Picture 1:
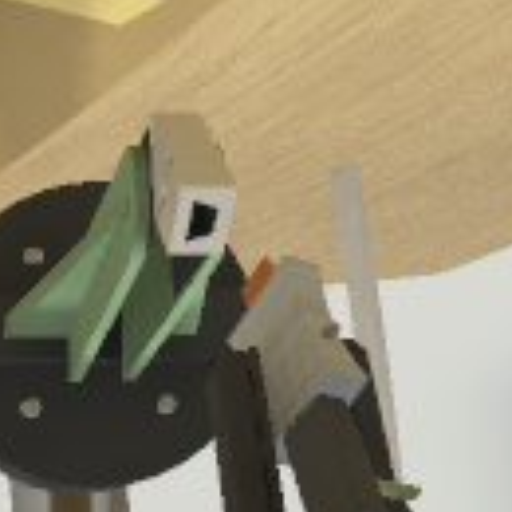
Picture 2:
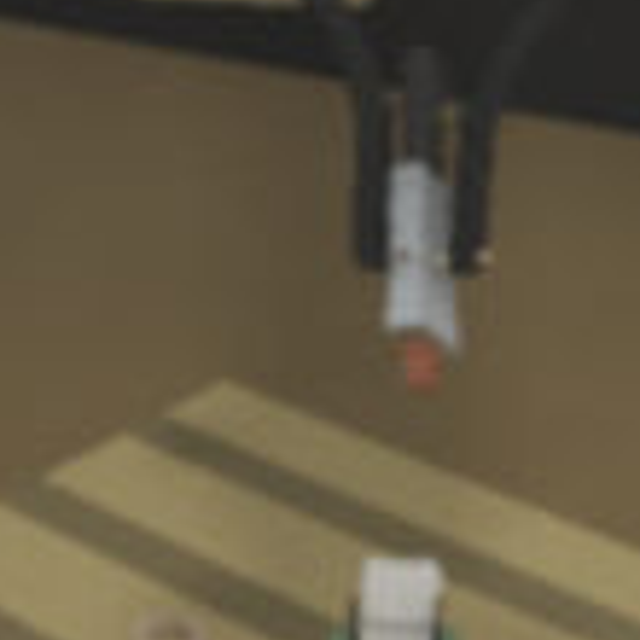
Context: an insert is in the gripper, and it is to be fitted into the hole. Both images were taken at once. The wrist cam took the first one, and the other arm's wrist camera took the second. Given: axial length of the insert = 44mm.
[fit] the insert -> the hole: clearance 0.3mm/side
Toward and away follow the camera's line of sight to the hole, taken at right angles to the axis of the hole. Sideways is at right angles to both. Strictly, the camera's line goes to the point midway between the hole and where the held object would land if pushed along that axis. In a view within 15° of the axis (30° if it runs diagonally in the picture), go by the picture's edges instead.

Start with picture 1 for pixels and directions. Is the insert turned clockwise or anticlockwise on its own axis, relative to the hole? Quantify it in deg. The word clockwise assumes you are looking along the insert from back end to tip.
Hard to tell from this view: somewhere between 41° clockwise and 11° clockwise. A closer look or another angle would help.
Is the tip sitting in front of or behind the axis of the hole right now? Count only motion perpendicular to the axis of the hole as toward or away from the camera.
in front
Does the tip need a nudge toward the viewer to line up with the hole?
no
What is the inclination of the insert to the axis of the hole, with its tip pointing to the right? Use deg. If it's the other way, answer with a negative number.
3
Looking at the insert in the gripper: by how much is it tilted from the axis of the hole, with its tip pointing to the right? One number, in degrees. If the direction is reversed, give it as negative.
3
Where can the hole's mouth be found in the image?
(202, 221)
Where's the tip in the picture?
(262, 273)
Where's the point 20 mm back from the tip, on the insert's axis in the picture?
(299, 378)
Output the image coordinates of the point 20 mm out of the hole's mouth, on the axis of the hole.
(237, 304)
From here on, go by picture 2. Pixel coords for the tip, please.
(423, 389)
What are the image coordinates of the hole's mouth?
(404, 568)
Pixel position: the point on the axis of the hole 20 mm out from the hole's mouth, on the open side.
(415, 407)
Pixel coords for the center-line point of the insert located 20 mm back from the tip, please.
(423, 238)
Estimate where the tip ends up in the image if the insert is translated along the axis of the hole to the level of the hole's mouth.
(410, 577)
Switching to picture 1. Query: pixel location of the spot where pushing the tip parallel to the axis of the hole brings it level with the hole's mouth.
(214, 172)
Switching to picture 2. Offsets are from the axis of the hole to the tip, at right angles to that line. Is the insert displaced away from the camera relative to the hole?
Yes
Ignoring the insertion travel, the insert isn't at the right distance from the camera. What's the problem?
It's too far from the camera.
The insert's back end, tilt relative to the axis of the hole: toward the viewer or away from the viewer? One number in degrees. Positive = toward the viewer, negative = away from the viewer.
0
